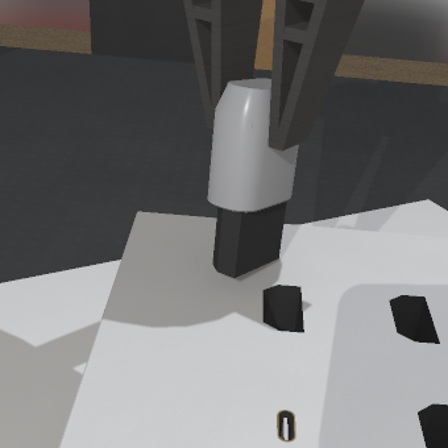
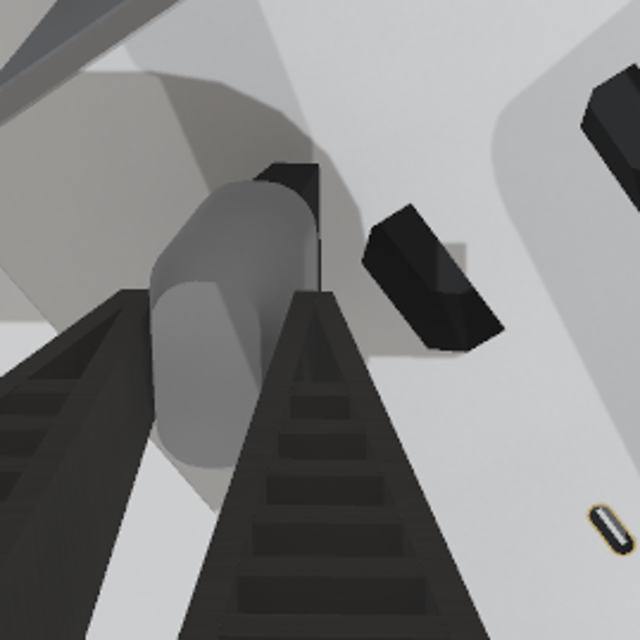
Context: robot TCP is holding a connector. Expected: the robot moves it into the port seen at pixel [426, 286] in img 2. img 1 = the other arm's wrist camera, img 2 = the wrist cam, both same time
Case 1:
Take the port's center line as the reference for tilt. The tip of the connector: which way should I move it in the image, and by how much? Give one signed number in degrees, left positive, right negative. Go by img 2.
4°

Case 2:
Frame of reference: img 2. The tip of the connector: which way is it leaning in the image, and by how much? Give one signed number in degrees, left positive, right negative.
-4°

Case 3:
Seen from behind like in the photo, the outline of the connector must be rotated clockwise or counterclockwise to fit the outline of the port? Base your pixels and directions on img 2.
counterclockwise

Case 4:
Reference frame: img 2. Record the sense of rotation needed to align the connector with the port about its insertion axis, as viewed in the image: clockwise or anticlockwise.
anticlockwise

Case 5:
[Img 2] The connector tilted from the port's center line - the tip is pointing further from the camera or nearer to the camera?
Further

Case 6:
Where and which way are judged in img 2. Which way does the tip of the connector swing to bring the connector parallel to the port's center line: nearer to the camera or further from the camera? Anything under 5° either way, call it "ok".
Nearer

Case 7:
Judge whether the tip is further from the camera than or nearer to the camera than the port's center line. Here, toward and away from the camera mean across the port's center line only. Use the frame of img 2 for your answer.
Nearer

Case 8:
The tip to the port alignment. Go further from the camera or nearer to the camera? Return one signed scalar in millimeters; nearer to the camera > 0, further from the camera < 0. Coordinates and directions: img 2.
-4.2
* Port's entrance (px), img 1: (282, 307)
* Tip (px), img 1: (243, 263)
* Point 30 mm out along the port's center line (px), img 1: (297, 196)
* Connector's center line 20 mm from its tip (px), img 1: (251, 189)
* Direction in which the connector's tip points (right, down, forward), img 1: [-0.10, 0.88, 0.47]
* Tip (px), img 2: (283, 243)
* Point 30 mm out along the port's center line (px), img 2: (419, 402)
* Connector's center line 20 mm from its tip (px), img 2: (254, 294)
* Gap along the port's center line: 2.6 mm
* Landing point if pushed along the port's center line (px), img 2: (285, 235)
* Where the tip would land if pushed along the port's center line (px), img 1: (242, 271)
